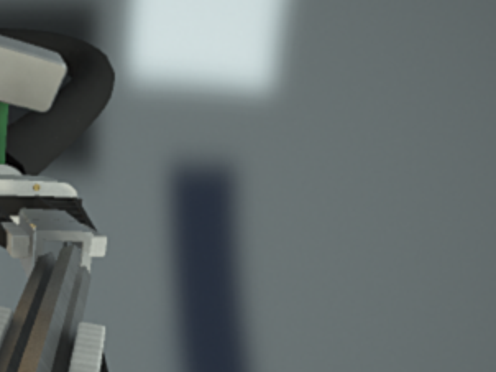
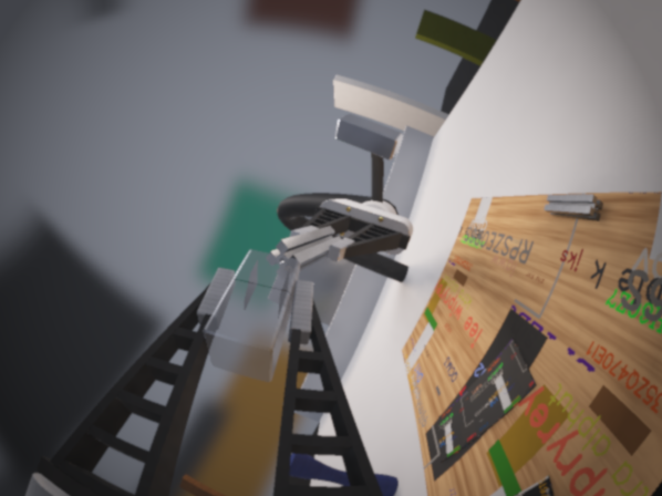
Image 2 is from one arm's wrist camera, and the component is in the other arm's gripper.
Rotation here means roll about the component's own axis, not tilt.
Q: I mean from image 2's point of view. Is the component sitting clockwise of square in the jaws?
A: Yes
